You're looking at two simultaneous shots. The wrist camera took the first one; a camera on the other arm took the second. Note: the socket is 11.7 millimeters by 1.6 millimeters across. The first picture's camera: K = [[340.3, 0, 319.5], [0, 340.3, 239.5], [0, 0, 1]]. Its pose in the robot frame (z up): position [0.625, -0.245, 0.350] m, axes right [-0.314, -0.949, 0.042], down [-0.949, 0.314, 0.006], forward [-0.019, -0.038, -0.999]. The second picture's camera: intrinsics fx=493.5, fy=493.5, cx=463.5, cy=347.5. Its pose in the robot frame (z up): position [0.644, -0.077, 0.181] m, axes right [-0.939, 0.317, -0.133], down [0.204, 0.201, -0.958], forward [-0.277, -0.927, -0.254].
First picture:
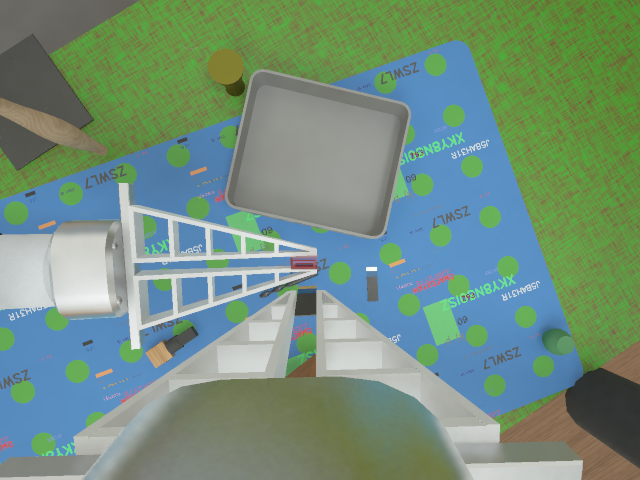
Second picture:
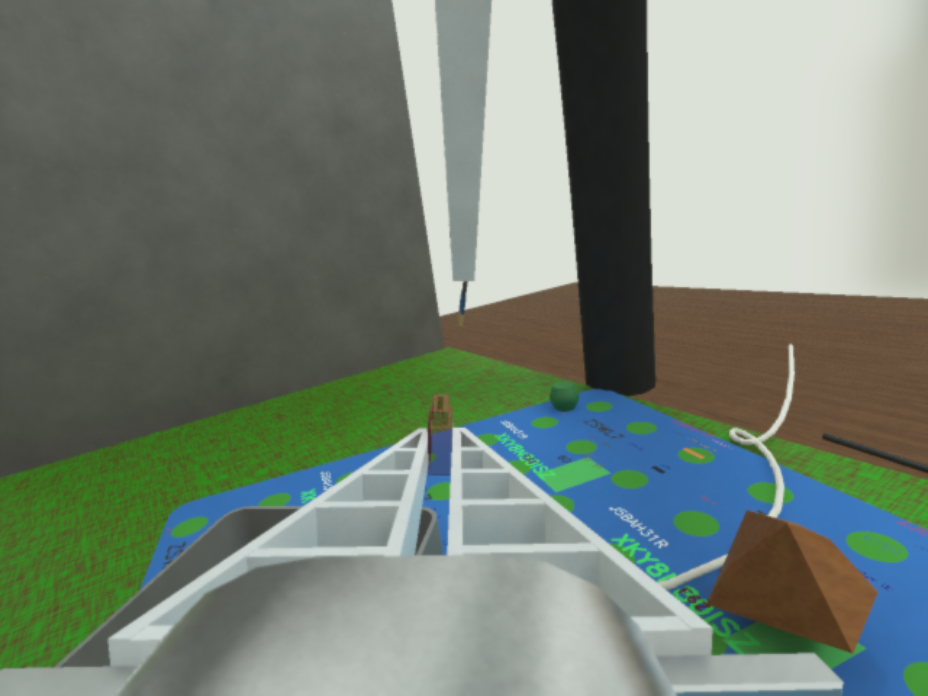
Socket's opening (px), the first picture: (303, 265)
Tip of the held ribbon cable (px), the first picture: (307, 286)
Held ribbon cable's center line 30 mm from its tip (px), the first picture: (305, 310)
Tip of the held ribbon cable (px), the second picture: (459, 321)
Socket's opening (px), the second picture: (440, 402)
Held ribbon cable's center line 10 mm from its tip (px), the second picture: (463, 293)
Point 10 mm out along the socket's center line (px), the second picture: (439, 376)
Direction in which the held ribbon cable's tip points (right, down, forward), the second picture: [-0.14, 0.95, 0.28]
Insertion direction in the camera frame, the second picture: [0.01, 0.96, 0.29]
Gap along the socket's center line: 29 mm
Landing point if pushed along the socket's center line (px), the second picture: (460, 398)
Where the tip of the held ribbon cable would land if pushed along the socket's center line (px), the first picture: (308, 275)

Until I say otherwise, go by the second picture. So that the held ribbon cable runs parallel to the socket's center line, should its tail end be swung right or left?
Left

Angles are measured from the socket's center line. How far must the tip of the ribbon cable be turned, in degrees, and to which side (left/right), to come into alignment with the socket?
8 degrees, right

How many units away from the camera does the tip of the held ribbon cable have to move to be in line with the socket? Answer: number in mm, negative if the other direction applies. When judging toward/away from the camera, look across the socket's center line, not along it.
-3

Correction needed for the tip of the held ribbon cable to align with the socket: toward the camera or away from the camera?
Toward

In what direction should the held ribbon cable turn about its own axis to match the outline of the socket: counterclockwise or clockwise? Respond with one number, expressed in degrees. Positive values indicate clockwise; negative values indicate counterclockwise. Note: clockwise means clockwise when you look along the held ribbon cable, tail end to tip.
3

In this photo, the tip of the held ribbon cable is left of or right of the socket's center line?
Right

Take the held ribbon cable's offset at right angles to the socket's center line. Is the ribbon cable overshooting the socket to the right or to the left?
right

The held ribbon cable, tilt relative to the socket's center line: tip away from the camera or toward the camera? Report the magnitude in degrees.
0 degrees
